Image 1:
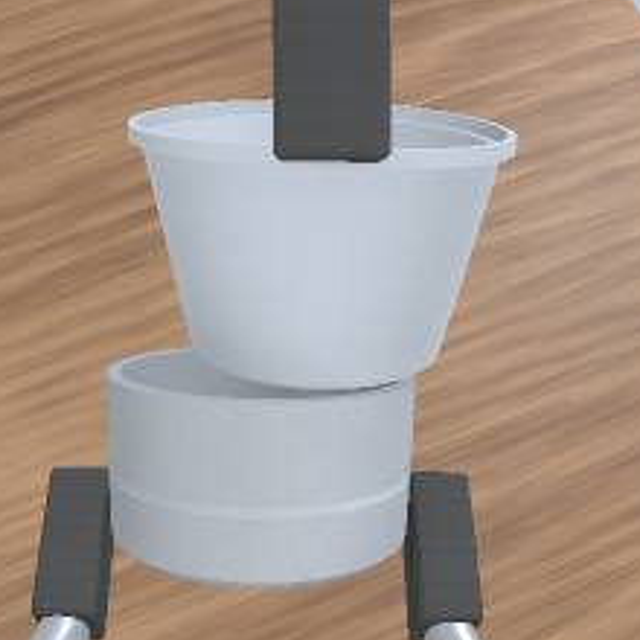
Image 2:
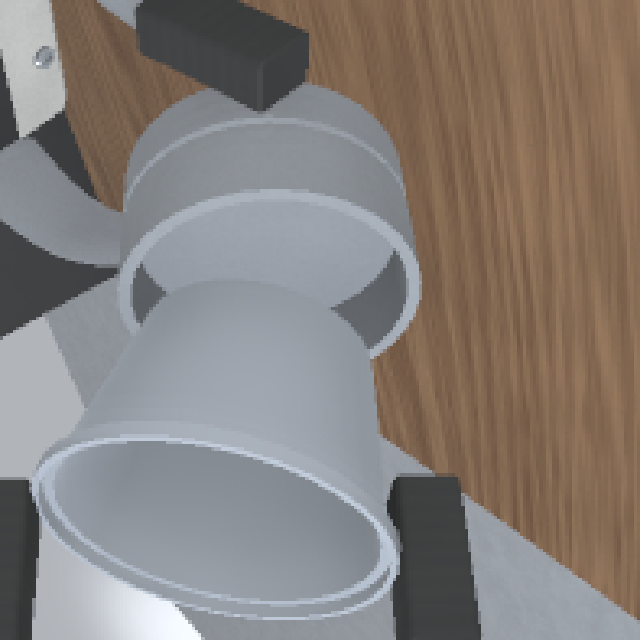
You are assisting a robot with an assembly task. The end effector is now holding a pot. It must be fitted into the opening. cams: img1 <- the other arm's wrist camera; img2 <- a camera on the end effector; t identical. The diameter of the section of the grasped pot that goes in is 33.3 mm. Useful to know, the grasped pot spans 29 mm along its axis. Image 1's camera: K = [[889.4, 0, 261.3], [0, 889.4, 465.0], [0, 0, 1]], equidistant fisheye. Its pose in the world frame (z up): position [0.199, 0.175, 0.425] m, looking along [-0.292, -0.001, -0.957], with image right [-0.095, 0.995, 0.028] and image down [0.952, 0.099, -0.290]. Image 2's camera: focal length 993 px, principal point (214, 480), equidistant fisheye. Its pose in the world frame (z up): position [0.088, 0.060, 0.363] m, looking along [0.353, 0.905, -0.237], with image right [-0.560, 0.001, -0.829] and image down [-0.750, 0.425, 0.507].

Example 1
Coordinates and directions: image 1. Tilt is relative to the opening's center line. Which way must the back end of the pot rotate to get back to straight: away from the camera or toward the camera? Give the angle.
Away from the camera, 13°
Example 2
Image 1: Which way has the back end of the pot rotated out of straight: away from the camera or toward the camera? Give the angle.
Toward the camera, 13°
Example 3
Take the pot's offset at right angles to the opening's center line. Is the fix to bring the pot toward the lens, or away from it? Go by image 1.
Away from the lens, 1.8 mm.
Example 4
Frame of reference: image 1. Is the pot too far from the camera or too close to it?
Too close to the camera, by 1.8 mm.
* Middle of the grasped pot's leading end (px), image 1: (315, 337)
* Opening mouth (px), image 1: (261, 369)
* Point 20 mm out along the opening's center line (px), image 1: (263, 223)
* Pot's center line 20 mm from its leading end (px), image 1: (320, 192)
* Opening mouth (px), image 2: (270, 299)
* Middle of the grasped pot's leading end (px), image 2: (256, 358)
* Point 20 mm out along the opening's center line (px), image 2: (276, 420)
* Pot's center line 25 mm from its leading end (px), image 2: (218, 511)
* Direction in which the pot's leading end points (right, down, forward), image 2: [0.22, -0.85, 0.48]
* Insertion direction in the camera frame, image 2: [-0.01, -0.87, 0.50]
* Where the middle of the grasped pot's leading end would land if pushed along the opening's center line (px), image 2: (255, 332)
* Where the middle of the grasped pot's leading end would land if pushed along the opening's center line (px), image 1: (314, 372)
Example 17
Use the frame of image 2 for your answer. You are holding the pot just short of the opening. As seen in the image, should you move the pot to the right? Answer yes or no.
Yes
